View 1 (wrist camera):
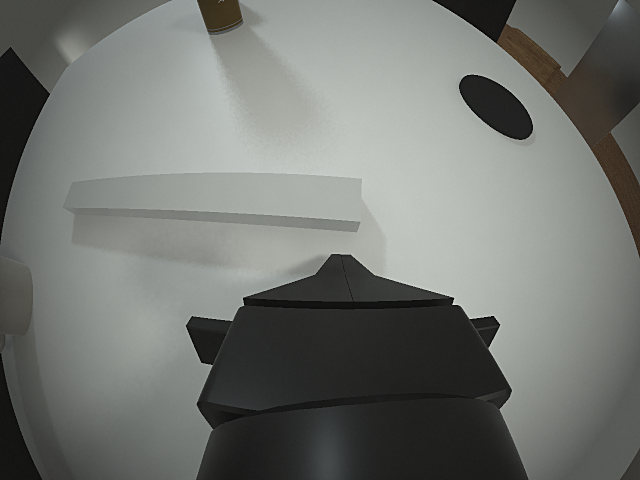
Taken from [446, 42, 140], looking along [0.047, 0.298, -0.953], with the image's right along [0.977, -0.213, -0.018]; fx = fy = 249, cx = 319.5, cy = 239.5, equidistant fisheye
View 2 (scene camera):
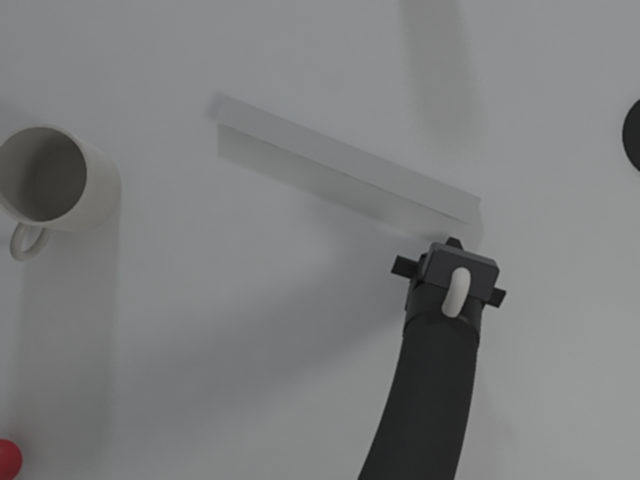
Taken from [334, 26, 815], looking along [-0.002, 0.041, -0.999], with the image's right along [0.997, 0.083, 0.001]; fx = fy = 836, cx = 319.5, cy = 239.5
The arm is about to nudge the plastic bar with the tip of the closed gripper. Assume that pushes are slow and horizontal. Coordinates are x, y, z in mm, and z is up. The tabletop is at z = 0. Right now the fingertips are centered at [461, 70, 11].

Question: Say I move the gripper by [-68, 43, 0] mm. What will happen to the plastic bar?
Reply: It slides along with almost no turn.

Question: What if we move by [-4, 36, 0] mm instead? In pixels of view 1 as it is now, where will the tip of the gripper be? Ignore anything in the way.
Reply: [318, 199]

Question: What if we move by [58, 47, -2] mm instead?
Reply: [408, 170]
